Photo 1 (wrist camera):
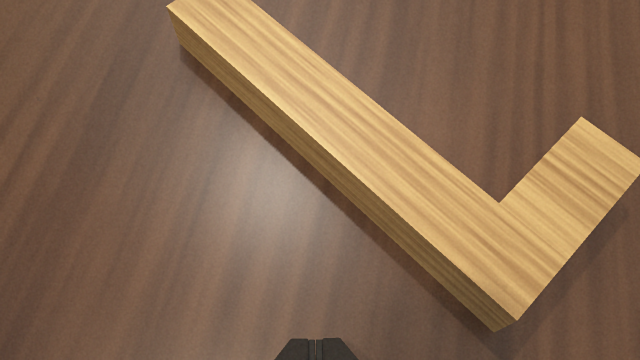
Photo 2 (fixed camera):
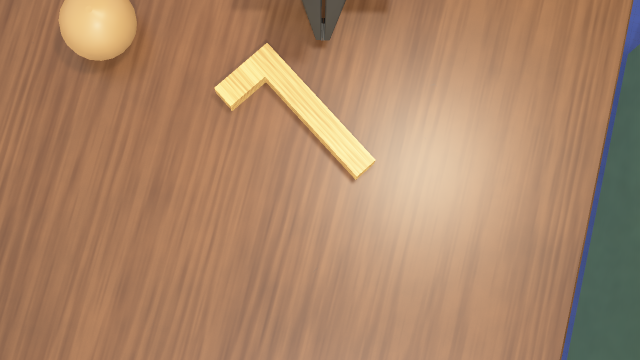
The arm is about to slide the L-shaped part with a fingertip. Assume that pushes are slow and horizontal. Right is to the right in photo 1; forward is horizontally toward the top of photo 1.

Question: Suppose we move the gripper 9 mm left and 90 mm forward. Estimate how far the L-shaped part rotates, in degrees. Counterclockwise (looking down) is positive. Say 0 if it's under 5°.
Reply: -15
